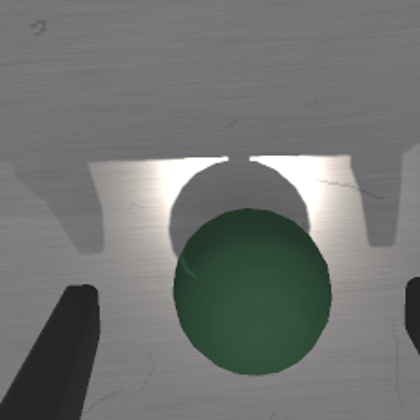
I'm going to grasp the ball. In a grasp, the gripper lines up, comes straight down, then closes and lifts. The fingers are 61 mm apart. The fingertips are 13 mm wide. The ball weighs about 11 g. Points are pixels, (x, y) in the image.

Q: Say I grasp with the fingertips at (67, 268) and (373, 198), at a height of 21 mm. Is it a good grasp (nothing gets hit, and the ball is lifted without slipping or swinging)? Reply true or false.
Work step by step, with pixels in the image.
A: Way in: clear.
The fingers overlap it by 8 mm from their tips.
They meet a corner or a slope.
That's too steep for friction to hold.
Answer: false
